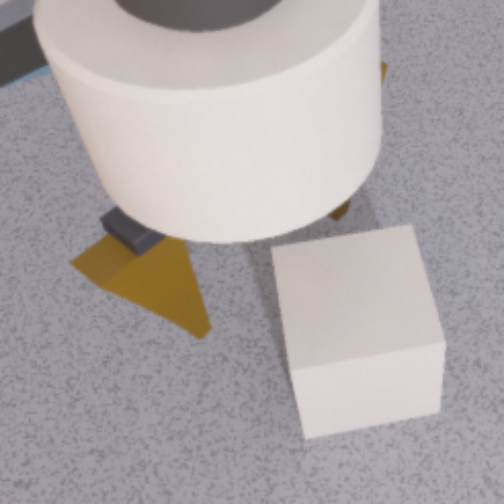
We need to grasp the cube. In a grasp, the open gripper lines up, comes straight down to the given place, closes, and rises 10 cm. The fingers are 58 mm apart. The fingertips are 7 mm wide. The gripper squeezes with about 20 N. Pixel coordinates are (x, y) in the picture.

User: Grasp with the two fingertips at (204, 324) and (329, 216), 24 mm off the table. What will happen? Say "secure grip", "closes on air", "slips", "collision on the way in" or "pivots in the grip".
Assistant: closes on air
